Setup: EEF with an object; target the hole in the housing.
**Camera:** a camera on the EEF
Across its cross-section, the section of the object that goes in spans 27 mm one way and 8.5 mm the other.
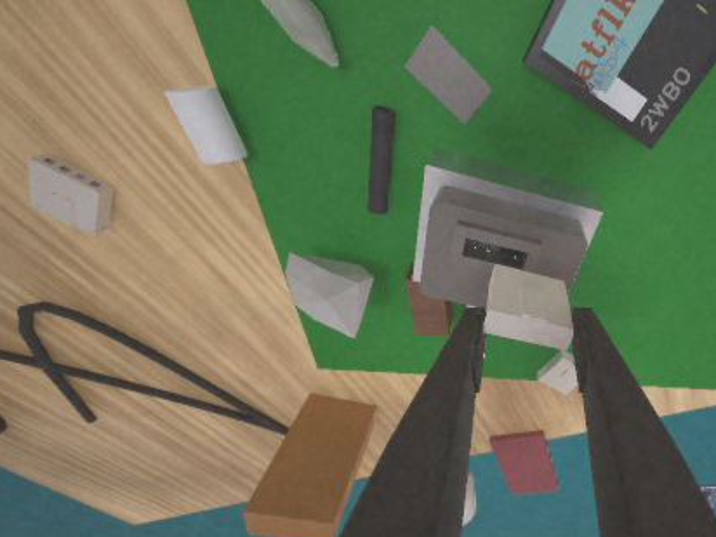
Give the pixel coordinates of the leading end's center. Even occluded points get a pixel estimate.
(526, 281)

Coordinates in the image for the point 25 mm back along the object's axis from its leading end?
(528, 322)

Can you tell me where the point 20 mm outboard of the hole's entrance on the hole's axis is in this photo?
(492, 280)

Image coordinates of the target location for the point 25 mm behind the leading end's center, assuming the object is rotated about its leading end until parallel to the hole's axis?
(528, 324)

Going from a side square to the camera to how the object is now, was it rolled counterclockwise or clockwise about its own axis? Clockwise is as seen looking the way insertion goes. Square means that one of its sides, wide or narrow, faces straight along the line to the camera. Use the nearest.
clockwise

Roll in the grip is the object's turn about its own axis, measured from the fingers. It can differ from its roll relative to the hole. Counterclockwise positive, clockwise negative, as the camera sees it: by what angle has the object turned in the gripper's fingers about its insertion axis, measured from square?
-17°

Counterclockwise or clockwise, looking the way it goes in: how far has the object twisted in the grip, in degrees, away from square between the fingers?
clockwise, 17 degrees

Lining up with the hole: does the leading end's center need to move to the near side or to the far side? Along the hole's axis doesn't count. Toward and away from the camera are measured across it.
far side

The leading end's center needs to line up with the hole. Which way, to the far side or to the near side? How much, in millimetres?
far side, 3 mm

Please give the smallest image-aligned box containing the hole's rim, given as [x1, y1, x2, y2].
[462, 237, 528, 269]

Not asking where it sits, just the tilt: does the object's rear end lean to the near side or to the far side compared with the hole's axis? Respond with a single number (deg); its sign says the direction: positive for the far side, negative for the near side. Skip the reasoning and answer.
-2

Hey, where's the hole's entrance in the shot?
(495, 254)

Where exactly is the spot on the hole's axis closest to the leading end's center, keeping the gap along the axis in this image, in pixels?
(491, 286)

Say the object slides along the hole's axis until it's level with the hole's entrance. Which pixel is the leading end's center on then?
(526, 250)
